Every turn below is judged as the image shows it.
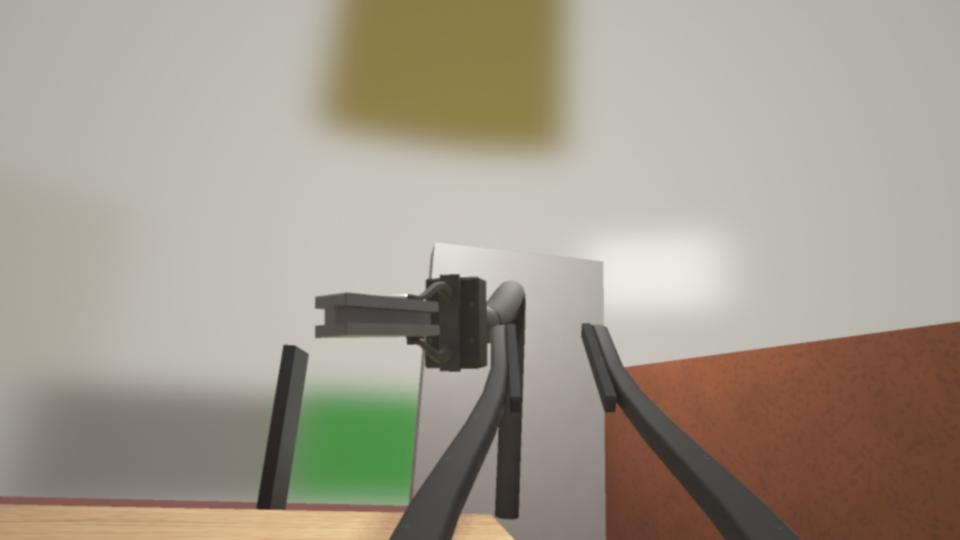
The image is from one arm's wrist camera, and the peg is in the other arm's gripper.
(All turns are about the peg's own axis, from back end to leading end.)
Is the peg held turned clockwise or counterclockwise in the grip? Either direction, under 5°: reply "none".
none
